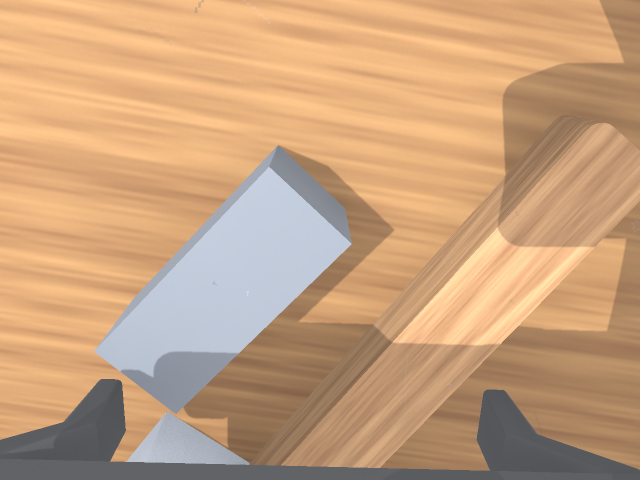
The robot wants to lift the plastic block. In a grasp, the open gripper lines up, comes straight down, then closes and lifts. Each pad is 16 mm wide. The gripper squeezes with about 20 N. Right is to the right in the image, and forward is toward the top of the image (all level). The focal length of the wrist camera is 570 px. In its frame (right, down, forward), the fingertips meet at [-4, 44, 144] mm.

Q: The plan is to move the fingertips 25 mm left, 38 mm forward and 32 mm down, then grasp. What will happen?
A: It's held firmly, and lifts cleanly.

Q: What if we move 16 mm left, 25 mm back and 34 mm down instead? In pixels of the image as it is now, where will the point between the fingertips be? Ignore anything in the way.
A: [257, 416]

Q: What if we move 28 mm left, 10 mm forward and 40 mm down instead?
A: [215, 311]

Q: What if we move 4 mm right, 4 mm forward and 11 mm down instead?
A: [318, 376]

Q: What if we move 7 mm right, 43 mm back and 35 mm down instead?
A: [328, 458]

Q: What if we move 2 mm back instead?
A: [303, 420]

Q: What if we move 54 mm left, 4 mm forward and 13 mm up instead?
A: [63, 432]

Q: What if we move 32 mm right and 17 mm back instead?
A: [423, 468]
